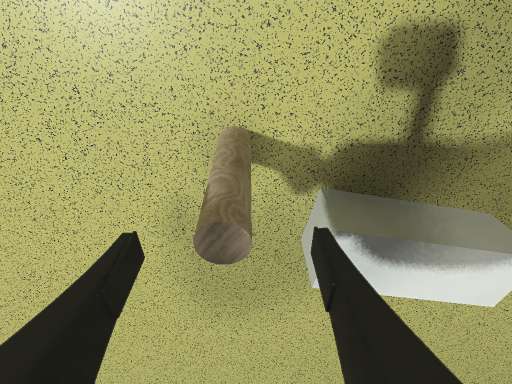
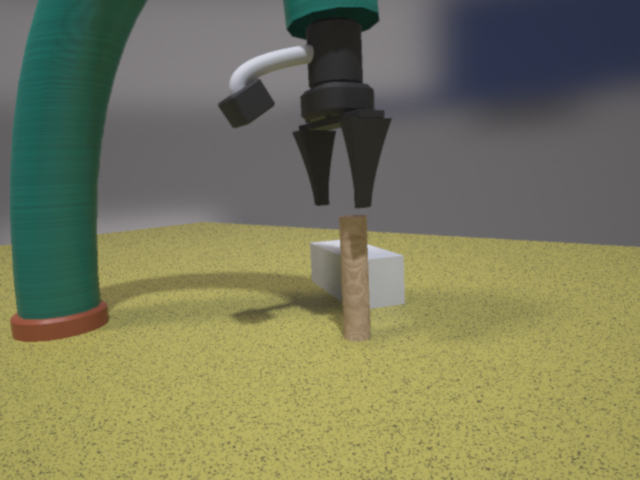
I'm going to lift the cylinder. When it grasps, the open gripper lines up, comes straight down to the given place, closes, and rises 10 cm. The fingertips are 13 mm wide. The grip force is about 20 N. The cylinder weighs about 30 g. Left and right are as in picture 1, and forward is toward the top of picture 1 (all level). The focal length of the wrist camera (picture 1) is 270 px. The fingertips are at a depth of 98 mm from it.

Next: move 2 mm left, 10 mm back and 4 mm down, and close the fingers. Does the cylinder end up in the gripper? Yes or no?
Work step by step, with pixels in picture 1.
Open fingertips: [144, 255] and [302, 251]
Their height above the table: 114 mm
Way in: clear.
Between the pads: nothing. They close 5 mm short of it.
Answer: No

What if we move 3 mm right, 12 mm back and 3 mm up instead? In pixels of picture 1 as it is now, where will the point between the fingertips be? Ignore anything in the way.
[235, 270]

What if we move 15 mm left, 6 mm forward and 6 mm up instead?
[178, 242]
